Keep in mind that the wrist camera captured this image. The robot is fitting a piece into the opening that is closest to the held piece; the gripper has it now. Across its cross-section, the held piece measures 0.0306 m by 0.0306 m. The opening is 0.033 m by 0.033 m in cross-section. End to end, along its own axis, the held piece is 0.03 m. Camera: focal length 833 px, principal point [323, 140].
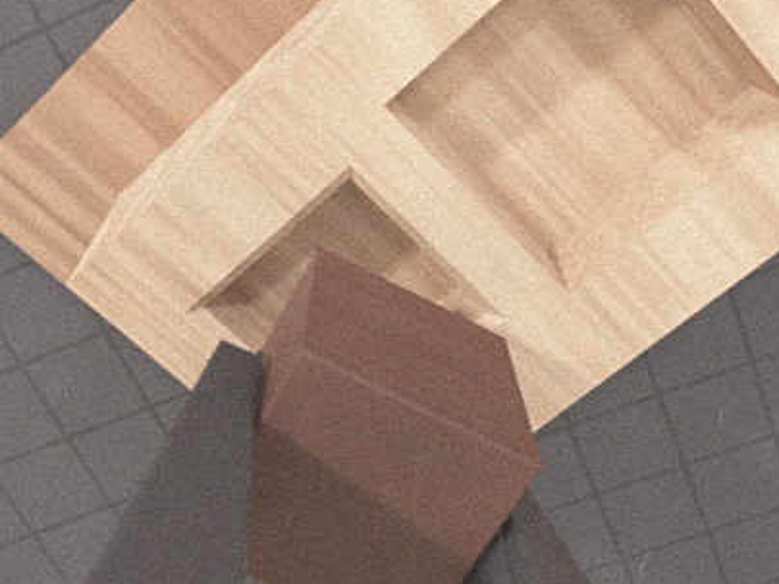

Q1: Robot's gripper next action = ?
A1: Tilt the piece's tail end 3° right and 4° away from the camera, pivoting on its leading end. Twist it 19° clockwise, as seen from its tail end. Shift the piece 2.3 mm left and 3.2 mm towards the camera. Then guide it straight in.
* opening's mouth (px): [345, 316]
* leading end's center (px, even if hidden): [363, 372]
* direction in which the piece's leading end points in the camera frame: [0.06, -0.27, 0.96]
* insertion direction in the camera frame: [0.00, -0.33, 0.94]
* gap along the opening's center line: 11.1 mm
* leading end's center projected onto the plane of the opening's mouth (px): [360, 332]
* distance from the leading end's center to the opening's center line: 3.9 mm
